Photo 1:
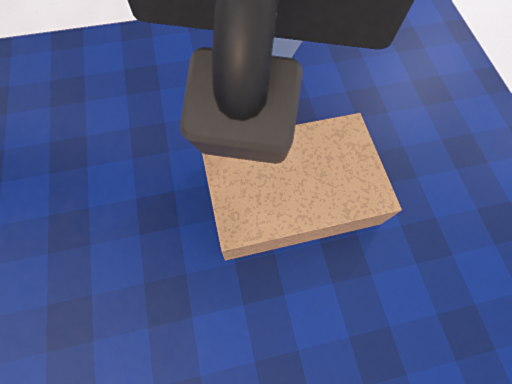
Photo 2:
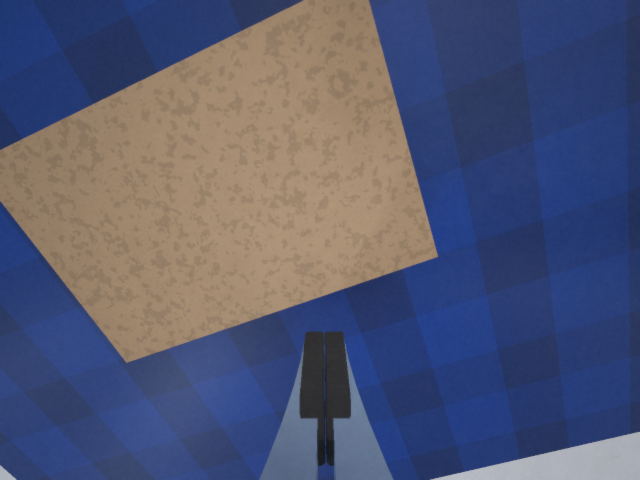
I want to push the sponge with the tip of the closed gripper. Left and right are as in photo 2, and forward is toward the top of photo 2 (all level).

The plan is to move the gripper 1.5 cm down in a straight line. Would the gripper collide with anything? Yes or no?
No
